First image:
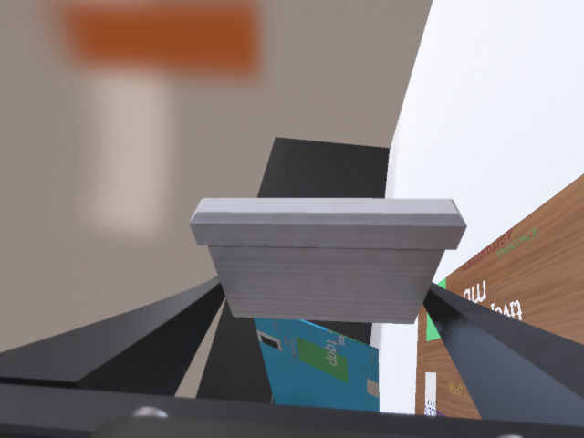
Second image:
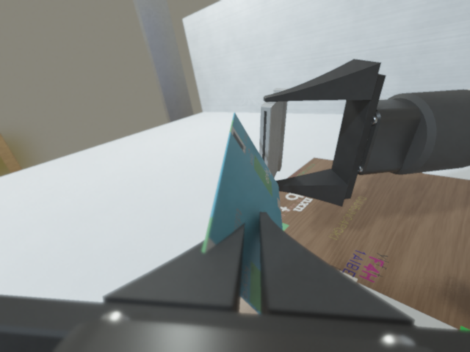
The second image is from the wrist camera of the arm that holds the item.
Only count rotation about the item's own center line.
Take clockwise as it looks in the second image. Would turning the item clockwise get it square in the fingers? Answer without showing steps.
yes
